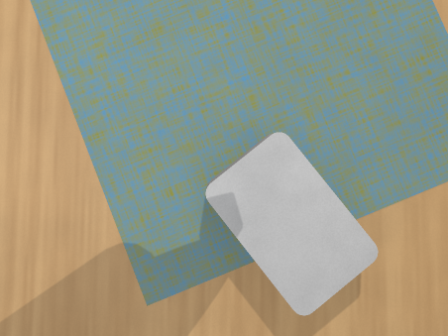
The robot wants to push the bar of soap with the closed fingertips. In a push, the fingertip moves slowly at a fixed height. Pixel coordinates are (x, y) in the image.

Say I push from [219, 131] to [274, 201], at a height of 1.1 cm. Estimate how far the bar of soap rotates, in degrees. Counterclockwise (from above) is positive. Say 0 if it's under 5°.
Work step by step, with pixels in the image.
In the image, it goes mostly down.
The center of mass is at [287, 219].
The push's line passes through the center of mass.
Pushing down, through the center of mass, slides it with almost no turn.
Answer: 0
